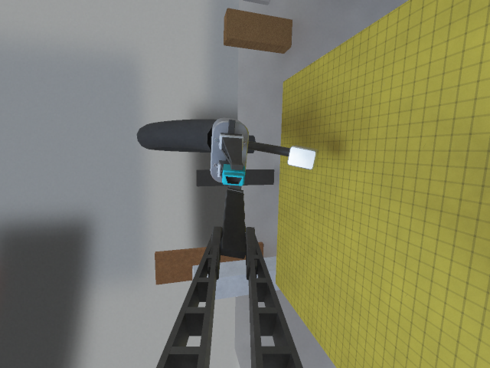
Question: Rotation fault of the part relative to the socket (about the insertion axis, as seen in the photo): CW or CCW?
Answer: CW
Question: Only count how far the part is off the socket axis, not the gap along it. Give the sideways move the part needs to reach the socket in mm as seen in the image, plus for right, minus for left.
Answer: -1.5 mm
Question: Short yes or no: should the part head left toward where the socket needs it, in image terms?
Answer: Yes
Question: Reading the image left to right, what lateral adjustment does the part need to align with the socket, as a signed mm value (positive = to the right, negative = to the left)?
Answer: -1.5 mm
